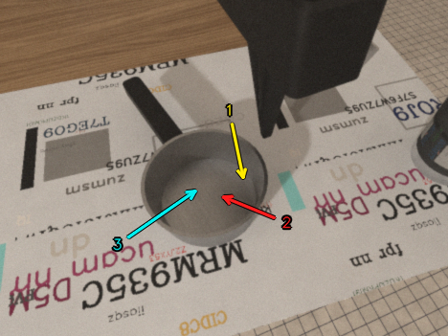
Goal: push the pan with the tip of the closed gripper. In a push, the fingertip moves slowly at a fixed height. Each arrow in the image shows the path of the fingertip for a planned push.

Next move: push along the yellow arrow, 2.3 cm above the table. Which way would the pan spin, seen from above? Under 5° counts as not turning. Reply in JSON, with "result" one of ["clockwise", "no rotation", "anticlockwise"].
{"result": "clockwise"}
